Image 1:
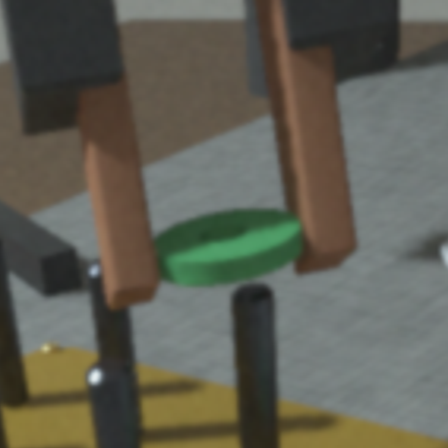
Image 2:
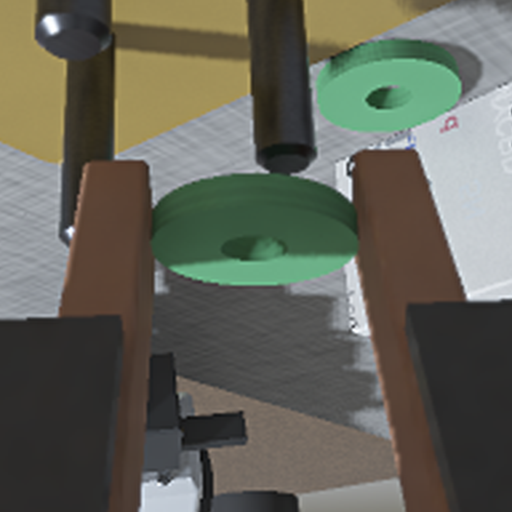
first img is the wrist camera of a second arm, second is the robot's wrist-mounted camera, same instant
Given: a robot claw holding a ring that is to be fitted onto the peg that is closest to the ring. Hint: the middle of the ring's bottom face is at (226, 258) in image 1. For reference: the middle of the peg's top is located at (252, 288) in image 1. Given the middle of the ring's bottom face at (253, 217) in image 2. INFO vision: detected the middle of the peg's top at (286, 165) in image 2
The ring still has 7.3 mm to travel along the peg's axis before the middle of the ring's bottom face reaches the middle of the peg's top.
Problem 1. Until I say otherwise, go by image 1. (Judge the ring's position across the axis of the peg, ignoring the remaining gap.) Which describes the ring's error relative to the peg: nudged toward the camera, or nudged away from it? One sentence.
It's nudged toward the camera.
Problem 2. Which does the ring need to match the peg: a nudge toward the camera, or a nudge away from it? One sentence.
It needs a nudge away from the camera.
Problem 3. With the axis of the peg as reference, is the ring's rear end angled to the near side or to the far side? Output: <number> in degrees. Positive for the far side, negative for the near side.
-1
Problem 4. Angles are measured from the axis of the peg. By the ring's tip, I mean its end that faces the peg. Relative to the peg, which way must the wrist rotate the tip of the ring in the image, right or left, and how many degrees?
Left, 2 degrees
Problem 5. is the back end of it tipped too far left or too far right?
left
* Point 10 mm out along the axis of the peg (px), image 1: (249, 237)
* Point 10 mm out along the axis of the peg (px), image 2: (291, 228)
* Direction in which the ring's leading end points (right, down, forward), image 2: [0.01, -0.88, 0.48]
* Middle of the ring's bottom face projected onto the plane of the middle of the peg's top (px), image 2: (251, 172)
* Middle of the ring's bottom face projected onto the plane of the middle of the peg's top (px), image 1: (229, 295)
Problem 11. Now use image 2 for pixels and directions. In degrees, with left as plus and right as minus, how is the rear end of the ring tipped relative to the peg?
+2°
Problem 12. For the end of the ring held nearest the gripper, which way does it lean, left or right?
left
